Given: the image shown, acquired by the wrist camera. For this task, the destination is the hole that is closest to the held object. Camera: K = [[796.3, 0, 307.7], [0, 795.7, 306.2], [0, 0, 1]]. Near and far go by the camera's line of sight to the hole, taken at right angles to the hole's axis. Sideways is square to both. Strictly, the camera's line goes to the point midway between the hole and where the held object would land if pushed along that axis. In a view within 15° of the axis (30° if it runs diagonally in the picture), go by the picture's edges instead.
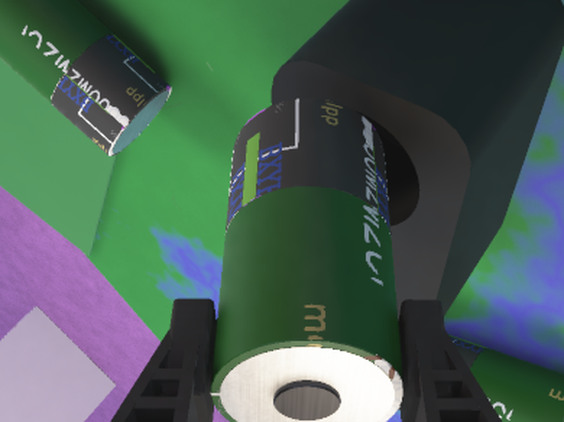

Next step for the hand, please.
Swing the held object's back end 27° left and 17° away from the camera, pivoting on its tip. Move the held object 0.0091 m right and 0.0026 m away from the camera. Then slide it straight in.
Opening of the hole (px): (353, 170)
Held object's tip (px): (308, 159)
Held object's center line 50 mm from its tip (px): (307, 345)
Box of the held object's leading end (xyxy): [233, 97, 384, 213]
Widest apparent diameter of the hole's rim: 147 px
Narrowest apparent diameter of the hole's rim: 96 px
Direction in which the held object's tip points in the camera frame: [0.00, -0.78, 0.62]
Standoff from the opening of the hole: 0.0084 m
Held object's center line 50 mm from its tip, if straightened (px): (168, 316)
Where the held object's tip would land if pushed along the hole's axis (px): (328, 137)
